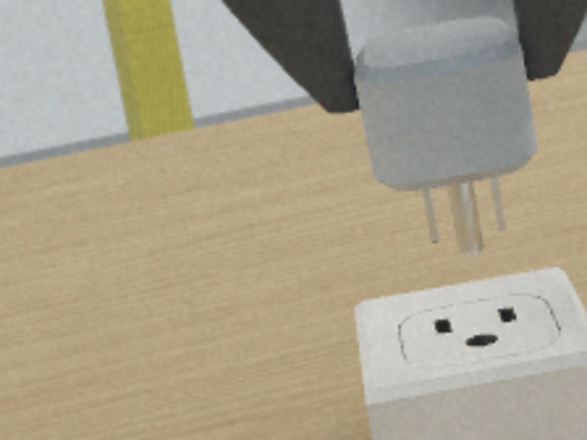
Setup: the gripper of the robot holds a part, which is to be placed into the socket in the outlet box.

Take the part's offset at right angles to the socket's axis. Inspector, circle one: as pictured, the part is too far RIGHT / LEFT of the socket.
Right

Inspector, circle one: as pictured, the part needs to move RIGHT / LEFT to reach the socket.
Left

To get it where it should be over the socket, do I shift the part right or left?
left

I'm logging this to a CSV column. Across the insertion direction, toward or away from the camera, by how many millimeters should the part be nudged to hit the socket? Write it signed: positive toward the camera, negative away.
-4

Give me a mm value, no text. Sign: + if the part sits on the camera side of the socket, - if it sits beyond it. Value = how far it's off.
4
